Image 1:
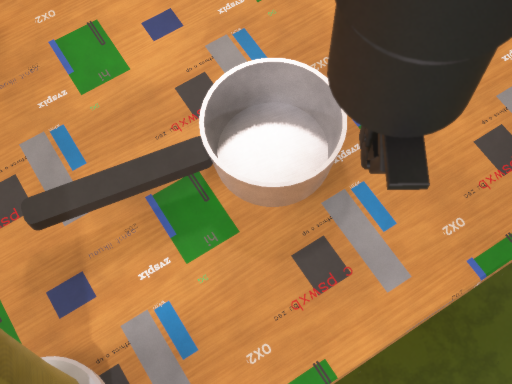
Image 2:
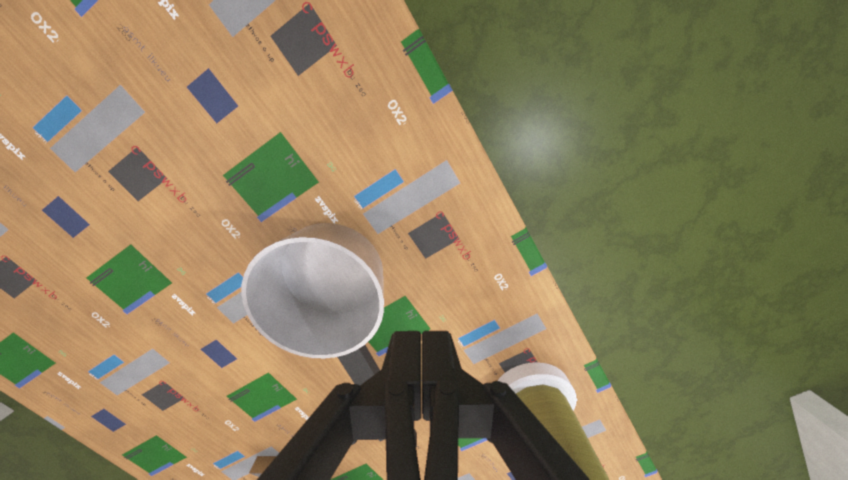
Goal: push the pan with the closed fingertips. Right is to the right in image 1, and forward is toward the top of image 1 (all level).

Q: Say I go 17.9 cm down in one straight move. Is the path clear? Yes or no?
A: No
